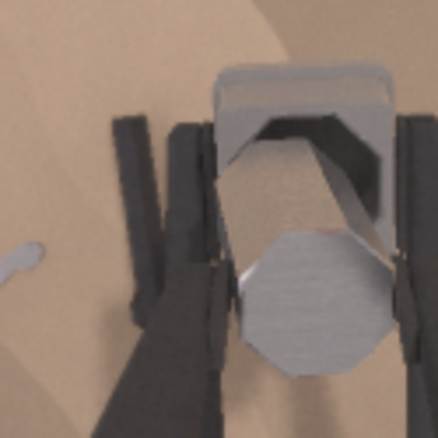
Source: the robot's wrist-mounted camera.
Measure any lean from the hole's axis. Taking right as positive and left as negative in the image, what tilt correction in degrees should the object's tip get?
7°
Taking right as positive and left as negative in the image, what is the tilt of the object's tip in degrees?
-7°
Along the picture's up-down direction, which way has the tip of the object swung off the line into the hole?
Upward
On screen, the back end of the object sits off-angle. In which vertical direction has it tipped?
Down
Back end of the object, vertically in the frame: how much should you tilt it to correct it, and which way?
3°, up
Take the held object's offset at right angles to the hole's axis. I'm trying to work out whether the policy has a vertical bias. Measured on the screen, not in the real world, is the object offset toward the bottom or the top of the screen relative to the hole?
Bottom
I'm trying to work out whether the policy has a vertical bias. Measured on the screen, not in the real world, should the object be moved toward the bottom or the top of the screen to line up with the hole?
Top
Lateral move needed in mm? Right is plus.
3.4 mm
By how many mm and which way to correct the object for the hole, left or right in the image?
3.4 mm right
